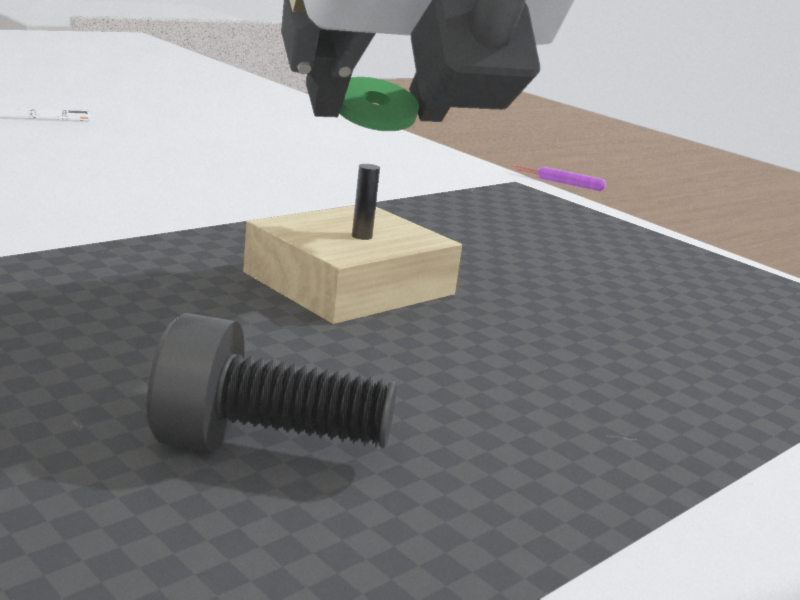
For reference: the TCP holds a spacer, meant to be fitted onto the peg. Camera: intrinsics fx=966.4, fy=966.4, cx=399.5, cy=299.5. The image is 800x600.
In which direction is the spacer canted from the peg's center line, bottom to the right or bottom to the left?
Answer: left
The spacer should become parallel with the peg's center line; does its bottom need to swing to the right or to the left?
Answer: right
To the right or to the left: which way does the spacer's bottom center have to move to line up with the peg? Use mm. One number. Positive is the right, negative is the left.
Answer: 0.5
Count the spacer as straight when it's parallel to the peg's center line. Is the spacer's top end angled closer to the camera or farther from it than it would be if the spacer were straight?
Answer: It's angled closer to the camera.
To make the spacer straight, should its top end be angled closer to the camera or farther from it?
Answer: It should be angled farther from the camera.
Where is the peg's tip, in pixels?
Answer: [369, 166]
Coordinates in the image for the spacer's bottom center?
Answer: [374, 109]
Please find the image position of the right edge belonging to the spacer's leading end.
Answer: [415, 118]
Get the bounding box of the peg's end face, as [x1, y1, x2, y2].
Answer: [358, 163, 380, 169]
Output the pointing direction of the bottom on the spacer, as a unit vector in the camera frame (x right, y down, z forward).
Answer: [-0.22, 0.76, 0.61]
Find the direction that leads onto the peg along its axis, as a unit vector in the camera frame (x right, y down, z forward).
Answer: [-0.12, 0.92, 0.37]
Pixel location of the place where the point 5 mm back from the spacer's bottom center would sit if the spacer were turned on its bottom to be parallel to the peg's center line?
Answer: [375, 96]
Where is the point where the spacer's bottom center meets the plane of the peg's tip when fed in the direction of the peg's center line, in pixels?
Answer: [368, 166]
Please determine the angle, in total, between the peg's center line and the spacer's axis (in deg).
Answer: 18 deg
